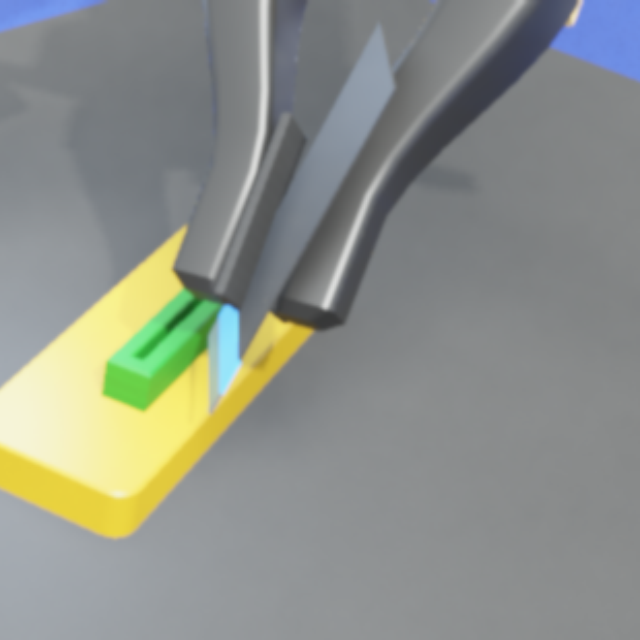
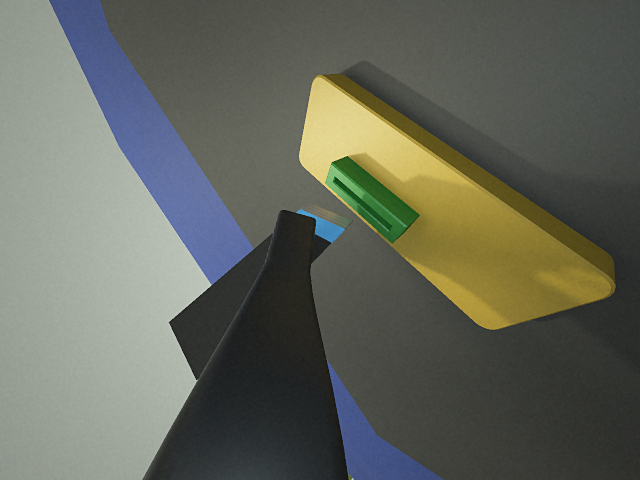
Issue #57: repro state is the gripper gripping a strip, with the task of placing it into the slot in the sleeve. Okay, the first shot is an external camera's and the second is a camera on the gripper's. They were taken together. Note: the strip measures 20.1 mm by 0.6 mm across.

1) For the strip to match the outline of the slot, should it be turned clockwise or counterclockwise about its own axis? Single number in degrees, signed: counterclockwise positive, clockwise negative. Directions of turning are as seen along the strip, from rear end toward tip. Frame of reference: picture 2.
-26.2

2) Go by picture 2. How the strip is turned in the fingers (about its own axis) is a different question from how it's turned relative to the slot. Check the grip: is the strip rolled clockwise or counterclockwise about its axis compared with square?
counterclockwise

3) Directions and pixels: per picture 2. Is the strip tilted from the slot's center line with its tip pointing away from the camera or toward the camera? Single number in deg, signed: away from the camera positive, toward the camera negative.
-10.2

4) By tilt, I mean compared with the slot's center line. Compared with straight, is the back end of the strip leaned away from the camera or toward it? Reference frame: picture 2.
Away from the camera

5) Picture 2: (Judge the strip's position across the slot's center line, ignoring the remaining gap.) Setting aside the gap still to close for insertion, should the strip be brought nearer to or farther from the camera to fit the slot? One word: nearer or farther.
nearer
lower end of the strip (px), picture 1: [210, 373]
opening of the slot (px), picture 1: [169, 326]
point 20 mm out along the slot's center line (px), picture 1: [187, 215]
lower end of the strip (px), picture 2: [328, 211]
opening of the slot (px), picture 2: [360, 203]
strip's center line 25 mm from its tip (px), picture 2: [271, 264]
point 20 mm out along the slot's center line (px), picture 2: [307, 235]
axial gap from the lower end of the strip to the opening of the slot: 0 mm
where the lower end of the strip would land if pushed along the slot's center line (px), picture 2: [329, 210]
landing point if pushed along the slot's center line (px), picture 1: [209, 375]

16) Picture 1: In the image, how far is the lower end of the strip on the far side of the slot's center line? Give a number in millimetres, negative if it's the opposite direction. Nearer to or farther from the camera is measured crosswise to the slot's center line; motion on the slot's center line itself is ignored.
-12

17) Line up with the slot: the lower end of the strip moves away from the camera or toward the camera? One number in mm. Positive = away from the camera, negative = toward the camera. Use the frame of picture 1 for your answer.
+12
